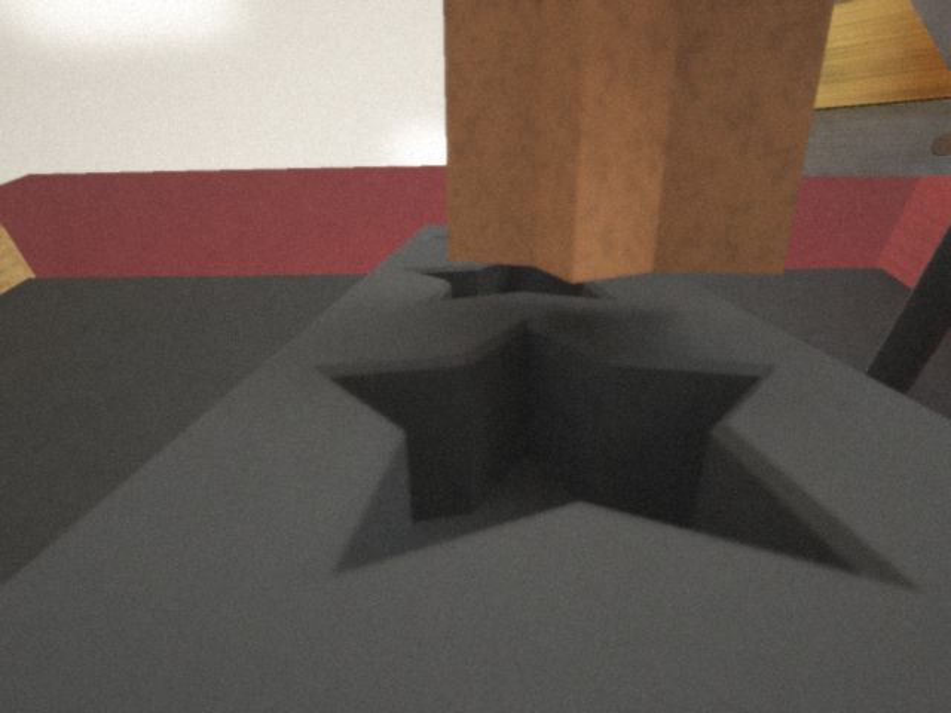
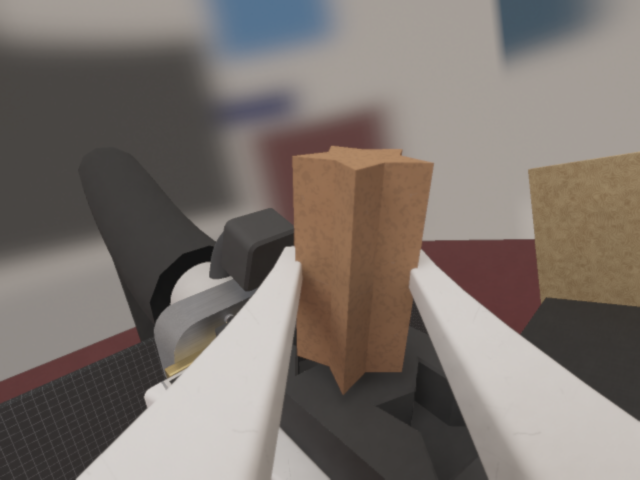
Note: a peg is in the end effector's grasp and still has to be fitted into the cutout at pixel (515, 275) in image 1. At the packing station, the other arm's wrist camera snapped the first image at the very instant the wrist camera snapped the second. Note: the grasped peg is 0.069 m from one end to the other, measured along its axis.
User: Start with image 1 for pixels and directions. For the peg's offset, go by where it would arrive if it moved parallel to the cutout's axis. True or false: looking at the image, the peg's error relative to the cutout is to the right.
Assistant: True

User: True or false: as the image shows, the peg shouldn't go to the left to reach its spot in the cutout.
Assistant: False

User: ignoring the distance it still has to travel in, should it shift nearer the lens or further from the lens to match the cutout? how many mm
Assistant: further from the lens, 33 mm

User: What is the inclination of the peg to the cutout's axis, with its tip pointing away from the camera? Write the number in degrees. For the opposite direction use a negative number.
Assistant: -4

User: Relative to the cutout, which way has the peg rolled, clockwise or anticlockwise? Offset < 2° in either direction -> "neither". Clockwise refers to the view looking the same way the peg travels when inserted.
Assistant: Anticlockwise
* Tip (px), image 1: (602, 260)
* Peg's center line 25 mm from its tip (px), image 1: (620, 19)
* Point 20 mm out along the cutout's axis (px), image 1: (517, 164)
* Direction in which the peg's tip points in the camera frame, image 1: [0.00, 0.95, 0.30]
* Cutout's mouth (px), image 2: (451, 411)
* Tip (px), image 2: (349, 351)
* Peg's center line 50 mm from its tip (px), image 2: (358, 220)
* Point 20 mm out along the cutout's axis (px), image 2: (460, 361)
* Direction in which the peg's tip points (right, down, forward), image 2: [-0.01, 0.91, 0.41]
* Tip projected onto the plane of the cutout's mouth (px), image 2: (349, 370)
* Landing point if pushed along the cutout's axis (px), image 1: (596, 328)
